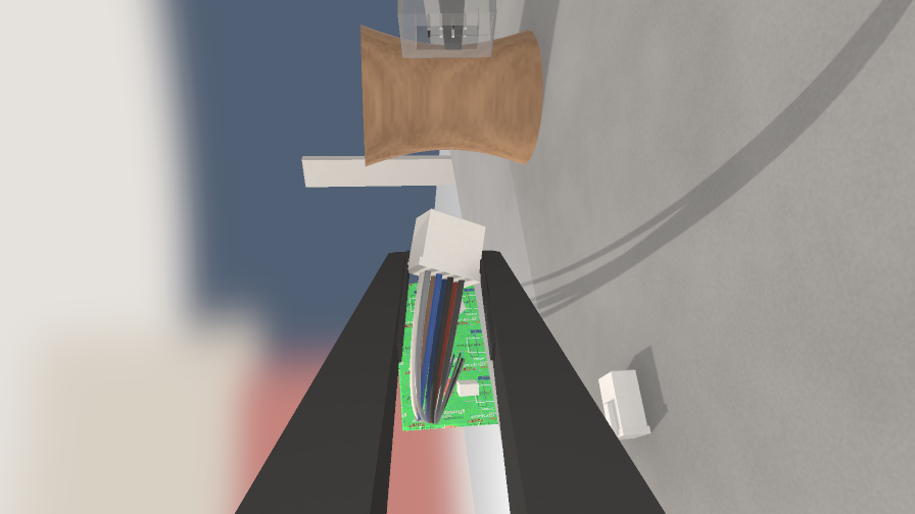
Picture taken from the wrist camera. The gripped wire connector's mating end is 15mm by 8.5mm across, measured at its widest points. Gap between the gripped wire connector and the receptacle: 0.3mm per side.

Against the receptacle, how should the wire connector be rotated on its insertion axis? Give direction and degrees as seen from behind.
Anticlockwise 27°

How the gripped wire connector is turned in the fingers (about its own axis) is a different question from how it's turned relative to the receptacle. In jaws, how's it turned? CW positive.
+27°

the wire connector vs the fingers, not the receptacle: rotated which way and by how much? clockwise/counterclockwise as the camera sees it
clockwise, 27°

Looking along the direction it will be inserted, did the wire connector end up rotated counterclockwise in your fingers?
No

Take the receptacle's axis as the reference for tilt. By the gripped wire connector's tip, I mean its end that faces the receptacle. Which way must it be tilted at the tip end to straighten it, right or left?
left

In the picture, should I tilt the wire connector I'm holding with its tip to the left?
Yes

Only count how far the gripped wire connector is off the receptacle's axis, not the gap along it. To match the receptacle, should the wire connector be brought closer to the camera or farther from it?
Closer
